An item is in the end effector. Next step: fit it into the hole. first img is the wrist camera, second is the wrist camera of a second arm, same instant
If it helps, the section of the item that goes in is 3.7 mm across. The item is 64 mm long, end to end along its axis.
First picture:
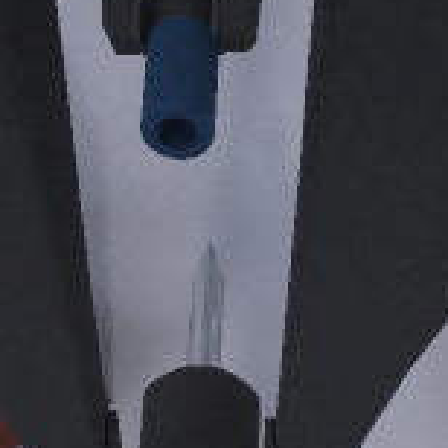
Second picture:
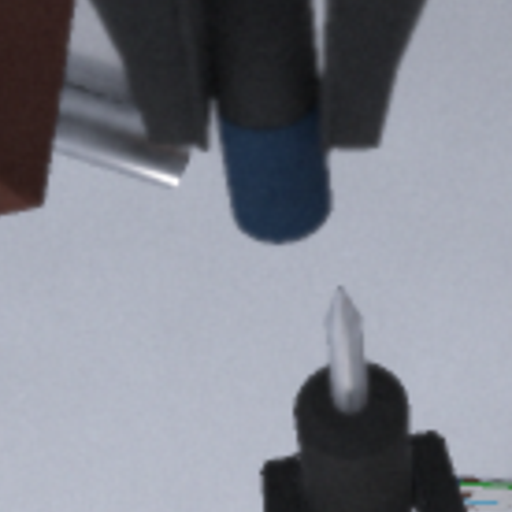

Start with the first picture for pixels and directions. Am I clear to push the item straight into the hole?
No. Shift the item 0.47 cm left and 0.13 cm towards the camera. Then guide it straight in.
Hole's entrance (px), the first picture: [177, 134]
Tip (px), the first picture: [210, 244]
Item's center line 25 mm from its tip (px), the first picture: [200, 430]
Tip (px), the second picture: [340, 287]
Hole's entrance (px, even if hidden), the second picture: [282, 207]
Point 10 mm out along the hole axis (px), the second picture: [291, 276]
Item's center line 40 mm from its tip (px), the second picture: [359, 493]
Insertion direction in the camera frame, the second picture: [-0.04, -0.68, -0.73]
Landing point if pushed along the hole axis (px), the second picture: [330, 185]
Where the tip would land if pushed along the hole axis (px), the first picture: [216, 146]

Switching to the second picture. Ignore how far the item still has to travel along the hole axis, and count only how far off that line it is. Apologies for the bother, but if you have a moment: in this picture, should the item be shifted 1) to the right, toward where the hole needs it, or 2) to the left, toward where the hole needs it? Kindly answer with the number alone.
2

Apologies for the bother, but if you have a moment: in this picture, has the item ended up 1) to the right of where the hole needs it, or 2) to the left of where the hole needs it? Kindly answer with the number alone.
1
